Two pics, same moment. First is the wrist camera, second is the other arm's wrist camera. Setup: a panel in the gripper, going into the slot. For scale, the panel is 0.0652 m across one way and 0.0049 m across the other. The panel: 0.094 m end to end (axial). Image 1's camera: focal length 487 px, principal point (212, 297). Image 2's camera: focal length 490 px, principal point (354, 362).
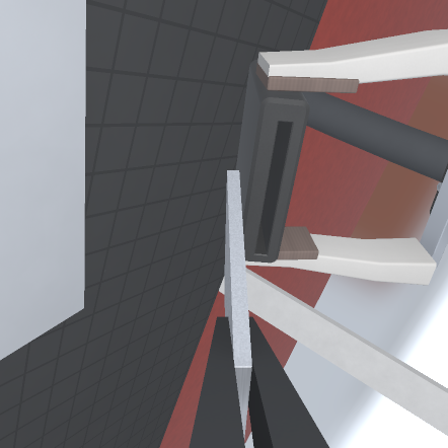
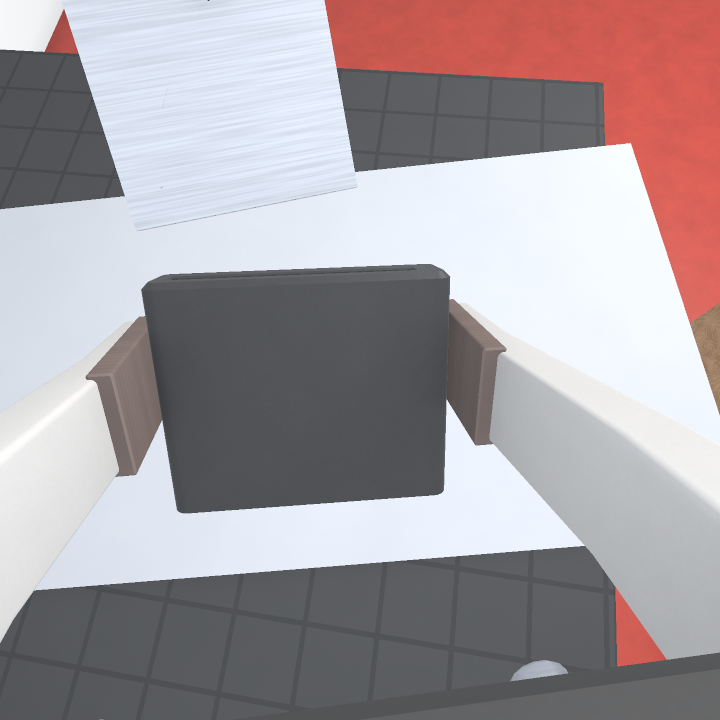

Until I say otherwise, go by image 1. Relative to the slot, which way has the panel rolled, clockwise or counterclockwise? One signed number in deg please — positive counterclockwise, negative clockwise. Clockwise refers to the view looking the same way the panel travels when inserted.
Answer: 6
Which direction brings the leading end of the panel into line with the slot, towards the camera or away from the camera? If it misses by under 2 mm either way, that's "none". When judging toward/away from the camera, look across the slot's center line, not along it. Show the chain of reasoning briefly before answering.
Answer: Image 1: leading end at (230, 233), slot at (272, 194)
Image 2: leading end at (250, 208), slot at (293, 273)
Let g be the gap along the axis, d the offset away from image 1's camera, and s the offset to the right in image 1
s ≈ -21.0 mm
In image 1 it looks 12.1 mm out along the axis: 0.46 g + 0.88 d + 0.09 s = 12.1
In image 2 it looks 19.4 mm out along the axis: 0.99 g - 0.03 d - 0.12 s = 19.4
Solving: g = 17.3 mm, d = 6.9 mm
=> towards
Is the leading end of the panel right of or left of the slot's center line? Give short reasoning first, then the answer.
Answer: Leading end at (230, 233), slot at (272, 194)
Gap along the axis ≈ 17.2 mm
Pushed straight in, it lands at (229, 214)
Its miss has a component of 45.1 px left
Scale that way ≈ 2.15 px/mm
Offset = 45.1 / 2.15 = 21.0 mm
=> left
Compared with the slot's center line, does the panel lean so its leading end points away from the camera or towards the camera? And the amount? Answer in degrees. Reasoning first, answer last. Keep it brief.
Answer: If it were straight, the panel would be seen about 31° from end-on
It's seen about 40° from end-on
Its back end leans 40 - 31 = 9° away from the camera, so its leading end points towards the camera
=> 9 deg towards
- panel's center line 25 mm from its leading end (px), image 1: (232, 272)
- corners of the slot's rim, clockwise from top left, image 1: (278, 121), (292, 123), (266, 255), (255, 254)
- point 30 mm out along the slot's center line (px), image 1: (279, 227)
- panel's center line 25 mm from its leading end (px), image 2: (227, 117)
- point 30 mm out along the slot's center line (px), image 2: (285, 154)
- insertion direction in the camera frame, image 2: [0.03, 0.95, 0.30]
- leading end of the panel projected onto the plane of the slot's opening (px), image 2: (255, 267)
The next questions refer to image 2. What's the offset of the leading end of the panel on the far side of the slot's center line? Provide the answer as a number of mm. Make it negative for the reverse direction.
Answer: 19.3
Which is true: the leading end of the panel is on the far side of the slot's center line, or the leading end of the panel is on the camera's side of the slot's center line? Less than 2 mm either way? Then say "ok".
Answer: far side
